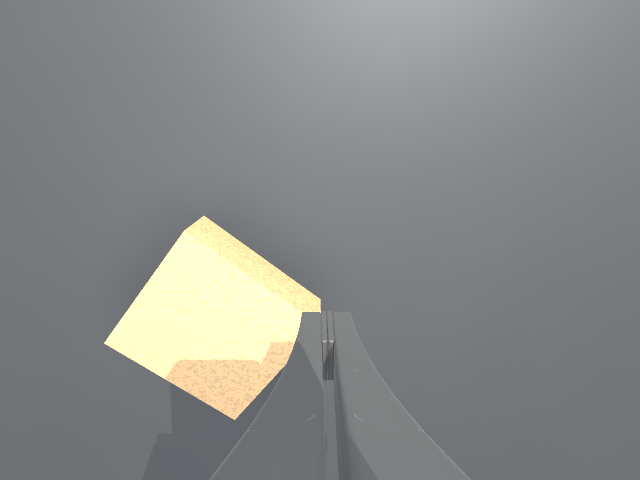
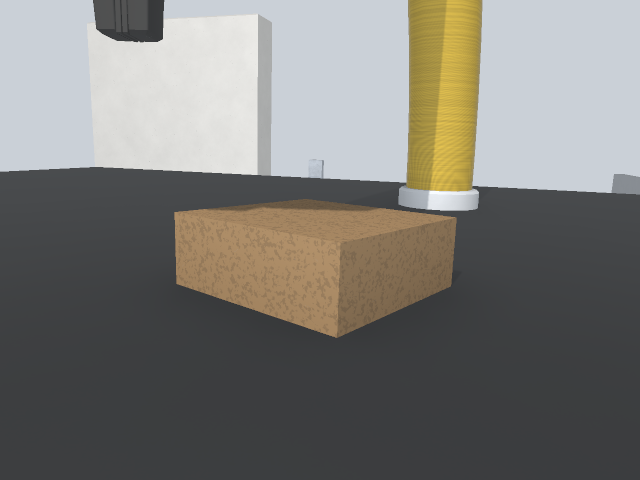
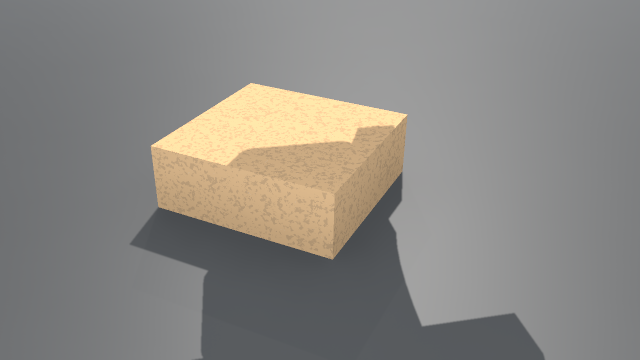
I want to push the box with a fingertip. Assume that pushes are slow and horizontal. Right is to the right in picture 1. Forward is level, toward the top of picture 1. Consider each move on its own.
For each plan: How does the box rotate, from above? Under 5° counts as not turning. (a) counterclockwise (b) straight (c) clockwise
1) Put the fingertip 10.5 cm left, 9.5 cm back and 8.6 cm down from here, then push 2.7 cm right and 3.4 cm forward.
b
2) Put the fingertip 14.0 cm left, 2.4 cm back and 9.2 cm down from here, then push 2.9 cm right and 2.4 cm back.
a
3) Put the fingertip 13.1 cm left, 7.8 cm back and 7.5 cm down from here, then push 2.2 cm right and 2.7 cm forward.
c
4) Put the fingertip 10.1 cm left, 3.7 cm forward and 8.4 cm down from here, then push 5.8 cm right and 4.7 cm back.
c
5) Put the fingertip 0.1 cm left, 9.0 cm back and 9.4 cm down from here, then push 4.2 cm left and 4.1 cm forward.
a
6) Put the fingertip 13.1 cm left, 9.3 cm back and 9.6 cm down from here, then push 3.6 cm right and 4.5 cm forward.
c
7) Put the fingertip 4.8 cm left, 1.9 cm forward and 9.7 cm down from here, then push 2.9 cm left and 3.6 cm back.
a
